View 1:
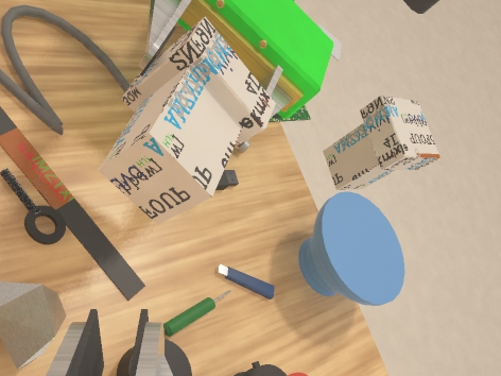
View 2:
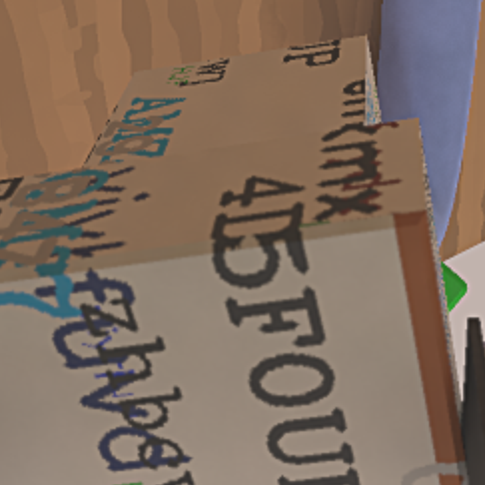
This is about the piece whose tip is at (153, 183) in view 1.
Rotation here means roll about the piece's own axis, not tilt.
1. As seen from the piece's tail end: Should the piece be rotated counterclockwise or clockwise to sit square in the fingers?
Clockwise

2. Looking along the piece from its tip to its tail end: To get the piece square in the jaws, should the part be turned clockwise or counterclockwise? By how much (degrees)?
Counterclockwise, 9°

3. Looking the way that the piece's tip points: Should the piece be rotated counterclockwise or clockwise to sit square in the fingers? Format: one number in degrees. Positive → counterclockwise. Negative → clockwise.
-9

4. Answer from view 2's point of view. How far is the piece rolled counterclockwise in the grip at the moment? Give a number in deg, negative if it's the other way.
9
